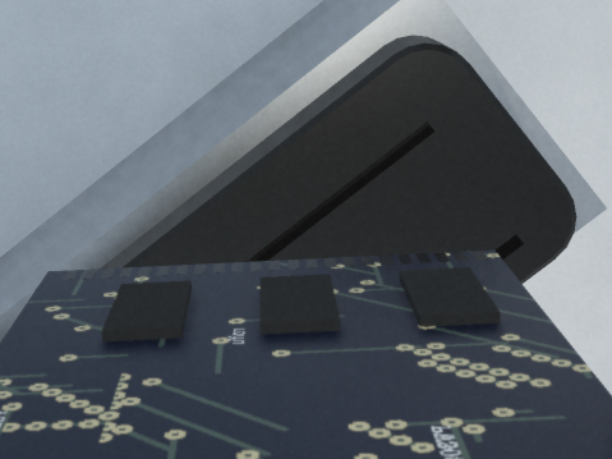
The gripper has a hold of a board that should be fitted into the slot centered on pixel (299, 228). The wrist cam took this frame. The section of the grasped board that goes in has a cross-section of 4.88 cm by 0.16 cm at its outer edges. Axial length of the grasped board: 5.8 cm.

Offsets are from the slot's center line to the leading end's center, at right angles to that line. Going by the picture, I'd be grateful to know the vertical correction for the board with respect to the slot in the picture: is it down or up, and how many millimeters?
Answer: Down, 6.9 mm

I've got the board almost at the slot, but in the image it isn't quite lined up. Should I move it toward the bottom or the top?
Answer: bottom

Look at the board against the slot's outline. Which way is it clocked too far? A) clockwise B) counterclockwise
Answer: A

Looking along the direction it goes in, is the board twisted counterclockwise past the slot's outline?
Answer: No.

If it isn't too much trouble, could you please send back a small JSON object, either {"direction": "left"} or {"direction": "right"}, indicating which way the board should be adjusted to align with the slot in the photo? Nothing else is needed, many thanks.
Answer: {"direction": "right"}

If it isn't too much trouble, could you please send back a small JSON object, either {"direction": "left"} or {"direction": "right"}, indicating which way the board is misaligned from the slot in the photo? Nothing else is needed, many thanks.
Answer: {"direction": "left"}
